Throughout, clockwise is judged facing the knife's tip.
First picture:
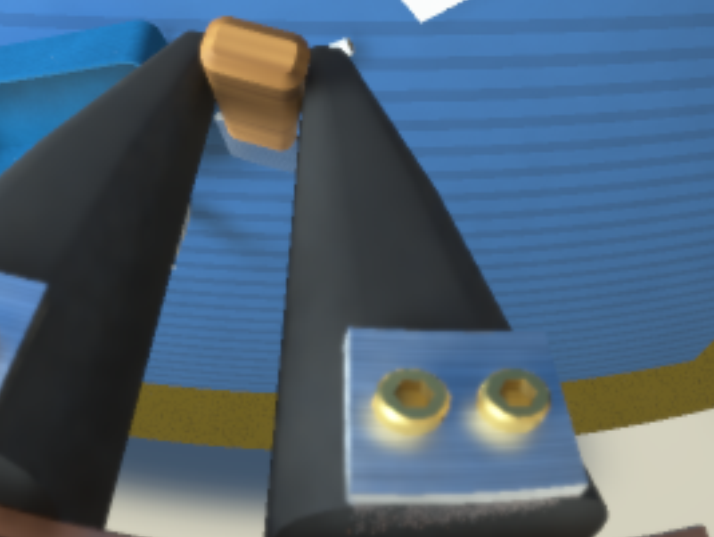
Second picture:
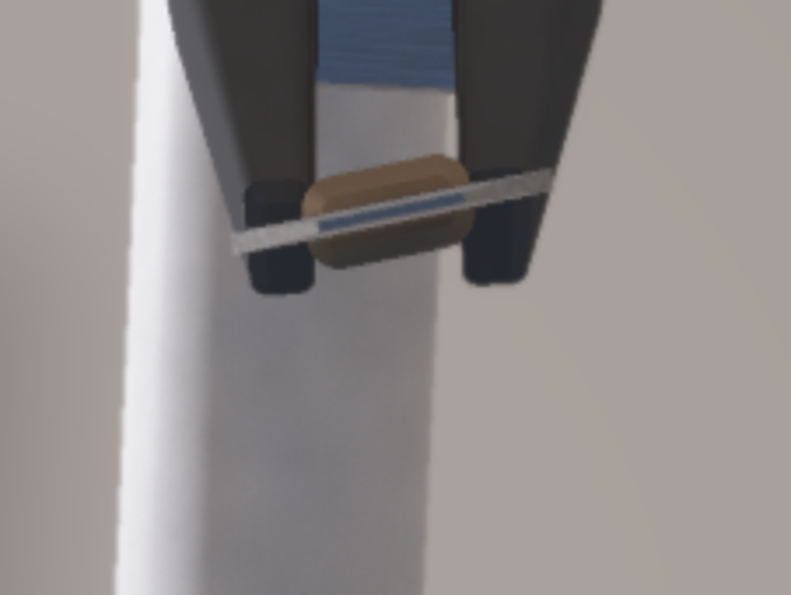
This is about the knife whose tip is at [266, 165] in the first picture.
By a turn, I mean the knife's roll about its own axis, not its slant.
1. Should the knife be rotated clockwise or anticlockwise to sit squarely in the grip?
Clockwise
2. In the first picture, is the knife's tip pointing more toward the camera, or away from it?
Away
